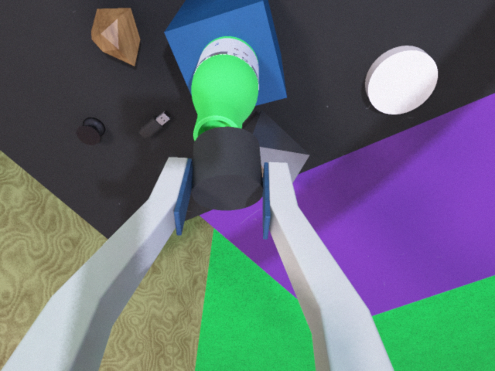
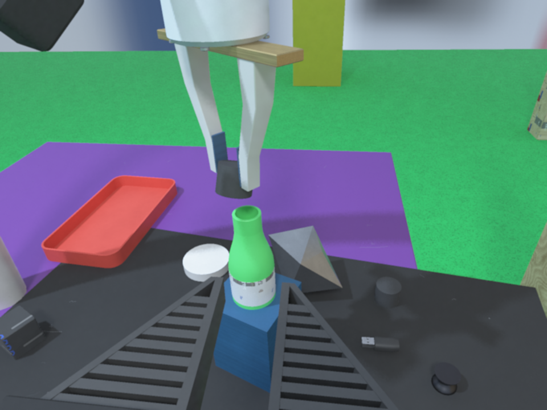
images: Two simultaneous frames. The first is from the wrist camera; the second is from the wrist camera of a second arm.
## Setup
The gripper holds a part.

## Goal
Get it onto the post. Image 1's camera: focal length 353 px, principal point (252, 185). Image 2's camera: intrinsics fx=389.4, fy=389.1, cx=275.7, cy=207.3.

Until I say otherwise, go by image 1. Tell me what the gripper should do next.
Swing the part's back end 7.6° to the left and 18.1° toward the viewer, pivoting on its leading end. Move the part 4.7 mm to the left and 6.9 mm away from the viewer. Then slide it straight on.
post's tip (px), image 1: (217, 137)
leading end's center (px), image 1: (226, 147)
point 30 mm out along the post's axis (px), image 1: (210, 177)
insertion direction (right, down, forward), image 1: [0.01, -0.64, 0.77]
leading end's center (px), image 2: (233, 193)
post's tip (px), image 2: (246, 212)
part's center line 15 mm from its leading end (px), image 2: (235, 173)
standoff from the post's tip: 17.5 mm
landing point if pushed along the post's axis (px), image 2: (235, 213)
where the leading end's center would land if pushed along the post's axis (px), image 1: (229, 126)
